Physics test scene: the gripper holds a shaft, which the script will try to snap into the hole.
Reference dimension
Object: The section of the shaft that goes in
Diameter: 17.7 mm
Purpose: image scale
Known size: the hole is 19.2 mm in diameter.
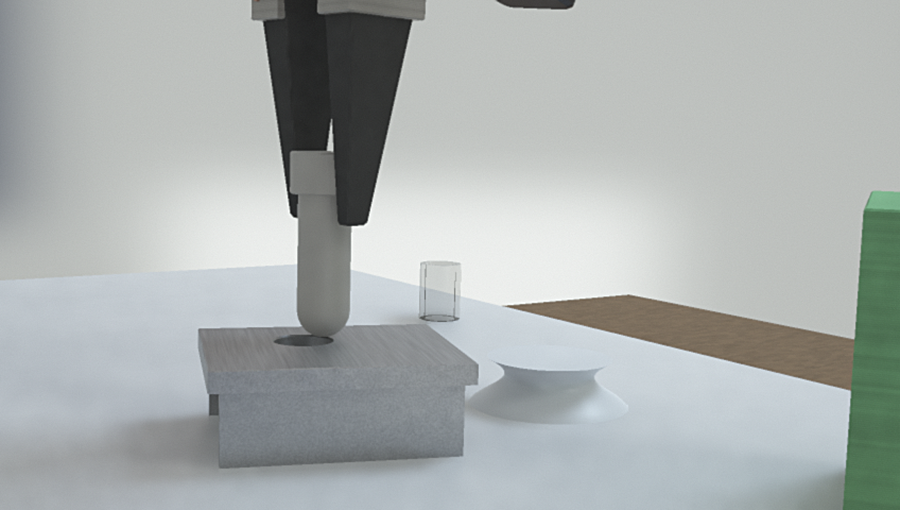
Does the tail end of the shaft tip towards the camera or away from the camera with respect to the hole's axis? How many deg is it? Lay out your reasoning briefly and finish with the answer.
If it were straight, the shaft would be seen about 79° from end-on
It's seen about 79° from end-on
Its tail end leans 79 - 79 = 0°
So: 0 degrees
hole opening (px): (302, 340)
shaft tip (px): (323, 336)
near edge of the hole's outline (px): (302, 346)
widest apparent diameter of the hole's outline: 59 px
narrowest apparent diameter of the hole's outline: 11 px
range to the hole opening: 37.8 cm
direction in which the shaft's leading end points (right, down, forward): [-0.03, 0.99, 0.11]
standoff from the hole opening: 0.2 mm
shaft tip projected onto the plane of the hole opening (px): (323, 336)
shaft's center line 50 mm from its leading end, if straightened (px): (325, 186)
